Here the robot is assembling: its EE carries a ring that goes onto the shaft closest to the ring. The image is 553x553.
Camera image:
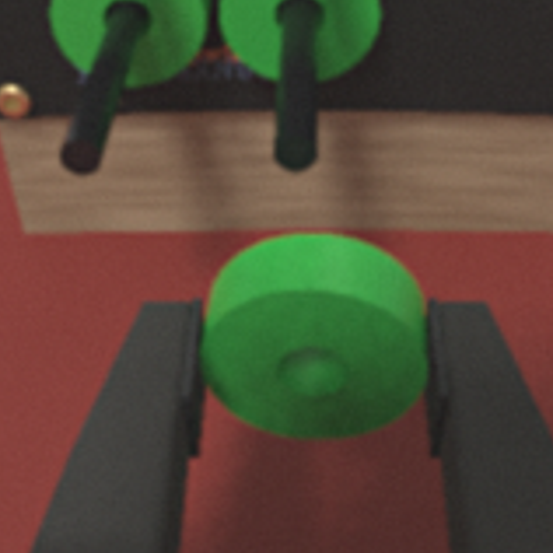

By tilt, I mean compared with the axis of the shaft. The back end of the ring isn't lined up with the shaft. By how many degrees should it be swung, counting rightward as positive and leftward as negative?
+3°

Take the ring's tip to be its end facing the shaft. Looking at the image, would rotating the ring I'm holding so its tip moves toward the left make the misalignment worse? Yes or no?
No

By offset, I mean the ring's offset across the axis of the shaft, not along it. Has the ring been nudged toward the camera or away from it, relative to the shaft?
Away from it

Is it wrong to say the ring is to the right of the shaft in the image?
No
